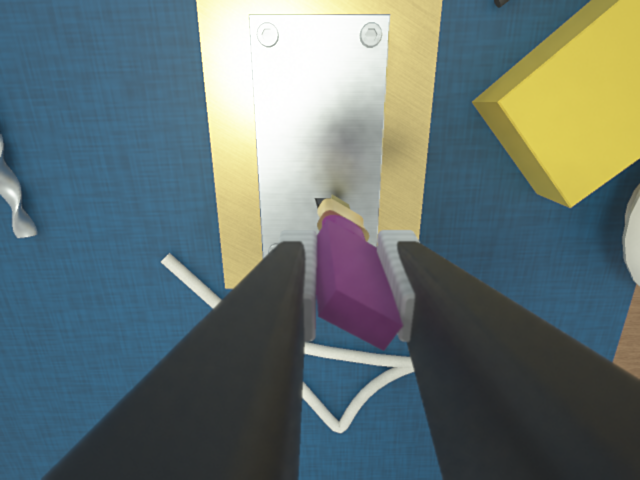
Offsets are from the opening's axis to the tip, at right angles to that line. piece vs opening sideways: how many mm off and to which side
3.8 mm, right
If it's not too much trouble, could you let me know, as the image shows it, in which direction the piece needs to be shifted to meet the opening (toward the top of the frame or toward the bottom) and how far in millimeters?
Toward the bottom of the frame, 1.7 mm
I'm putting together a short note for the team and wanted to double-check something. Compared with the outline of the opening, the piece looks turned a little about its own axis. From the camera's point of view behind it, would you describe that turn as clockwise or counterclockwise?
Clockwise
